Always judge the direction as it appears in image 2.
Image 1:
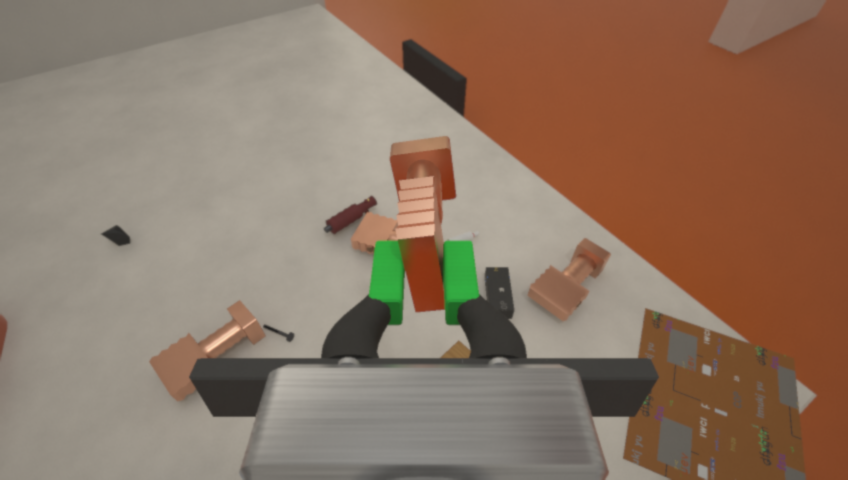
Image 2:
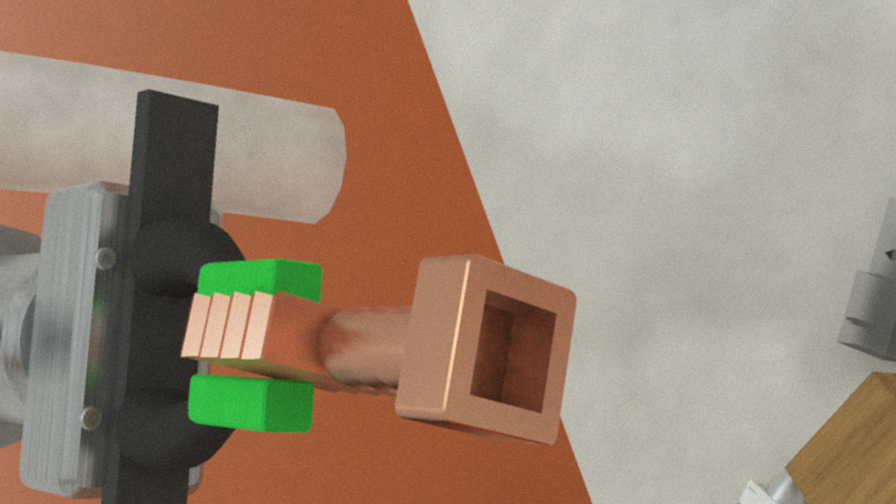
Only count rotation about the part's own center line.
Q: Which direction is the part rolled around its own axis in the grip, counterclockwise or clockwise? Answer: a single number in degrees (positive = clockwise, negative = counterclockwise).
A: 9
